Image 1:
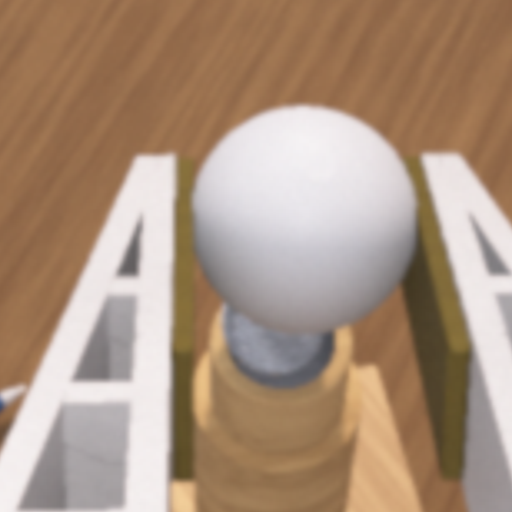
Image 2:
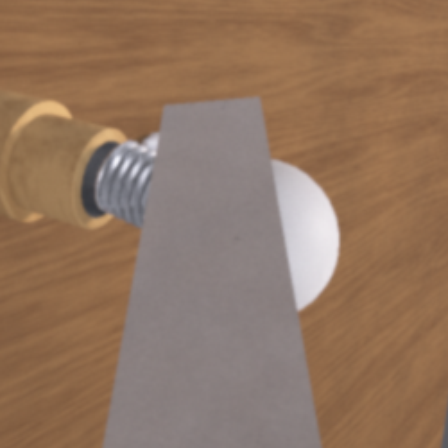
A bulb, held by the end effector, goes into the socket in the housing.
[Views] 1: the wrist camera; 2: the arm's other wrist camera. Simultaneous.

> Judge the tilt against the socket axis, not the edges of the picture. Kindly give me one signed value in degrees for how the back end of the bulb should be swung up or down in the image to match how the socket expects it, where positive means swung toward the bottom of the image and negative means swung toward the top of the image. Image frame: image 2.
-7°
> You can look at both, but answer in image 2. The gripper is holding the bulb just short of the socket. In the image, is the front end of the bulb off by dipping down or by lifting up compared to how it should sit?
up
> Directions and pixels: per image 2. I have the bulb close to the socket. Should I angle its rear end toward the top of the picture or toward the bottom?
Top
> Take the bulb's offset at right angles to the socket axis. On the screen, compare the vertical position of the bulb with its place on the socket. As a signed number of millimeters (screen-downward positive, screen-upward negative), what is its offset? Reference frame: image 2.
-1 mm
